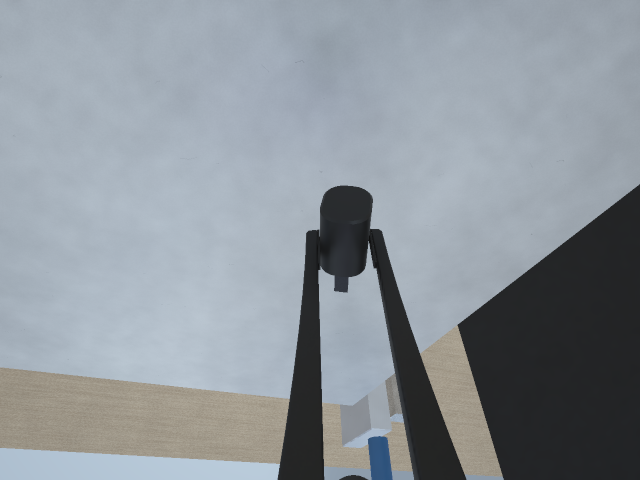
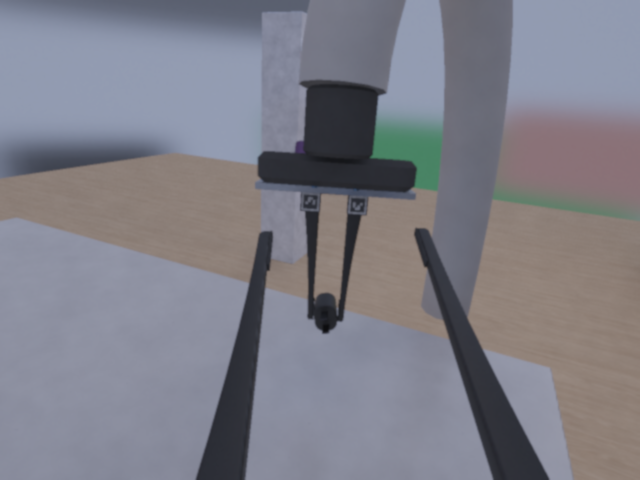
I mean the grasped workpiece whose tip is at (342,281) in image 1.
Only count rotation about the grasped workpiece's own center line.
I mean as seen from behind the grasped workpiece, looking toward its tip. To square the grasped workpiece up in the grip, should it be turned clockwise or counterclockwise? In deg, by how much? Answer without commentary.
10.8 degrees counterclockwise
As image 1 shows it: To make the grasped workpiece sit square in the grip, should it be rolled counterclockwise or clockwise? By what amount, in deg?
10.8 degrees counterclockwise
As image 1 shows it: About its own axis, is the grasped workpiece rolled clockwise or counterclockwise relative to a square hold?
Clockwise
